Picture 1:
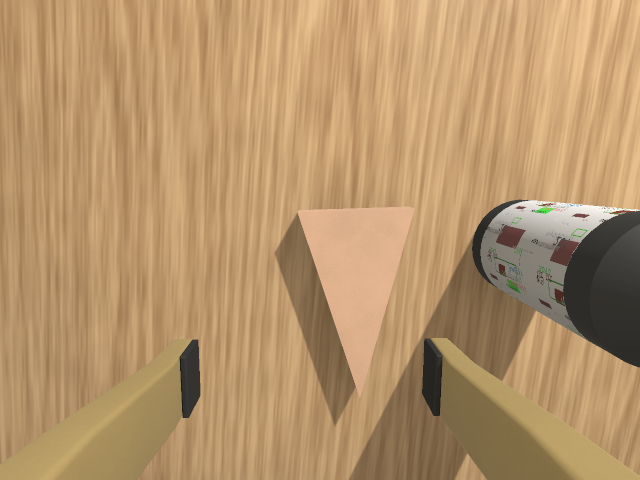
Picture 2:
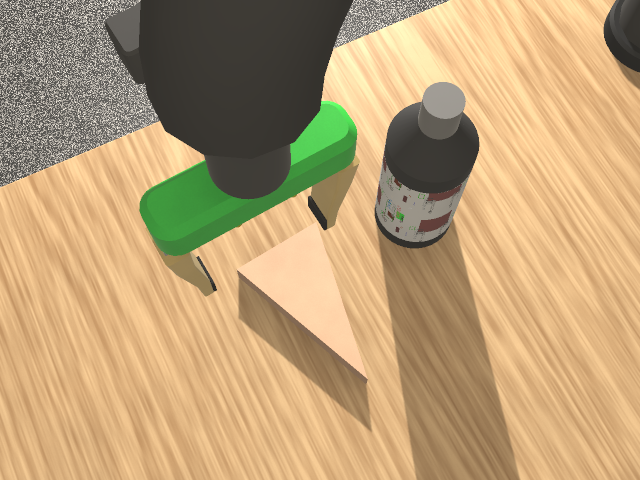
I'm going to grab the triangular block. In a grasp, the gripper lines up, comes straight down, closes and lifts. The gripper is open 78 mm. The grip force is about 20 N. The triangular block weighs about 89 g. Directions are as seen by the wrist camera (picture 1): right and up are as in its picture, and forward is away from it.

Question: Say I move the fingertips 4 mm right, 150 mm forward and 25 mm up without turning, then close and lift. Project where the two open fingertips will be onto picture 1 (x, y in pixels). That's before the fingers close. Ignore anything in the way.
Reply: (266, 267) and (375, 267)

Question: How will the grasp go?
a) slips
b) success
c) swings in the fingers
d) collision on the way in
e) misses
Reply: d

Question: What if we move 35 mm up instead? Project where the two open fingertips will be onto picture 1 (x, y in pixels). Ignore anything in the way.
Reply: (199, 268) and (422, 268)

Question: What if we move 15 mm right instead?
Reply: (242, 367) and (464, 366)

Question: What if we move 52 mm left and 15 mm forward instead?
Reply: (77, 354) and (280, 353)

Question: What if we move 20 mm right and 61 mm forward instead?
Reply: (276, 329) and (432, 328)
